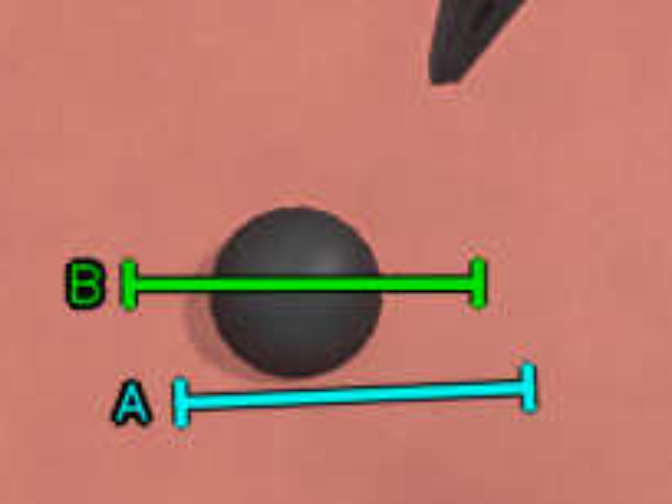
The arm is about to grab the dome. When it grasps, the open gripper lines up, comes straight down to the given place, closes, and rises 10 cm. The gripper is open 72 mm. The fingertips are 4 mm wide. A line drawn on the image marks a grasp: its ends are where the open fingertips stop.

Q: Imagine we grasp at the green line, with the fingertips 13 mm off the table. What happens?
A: It slips out of the fingers as they lift.
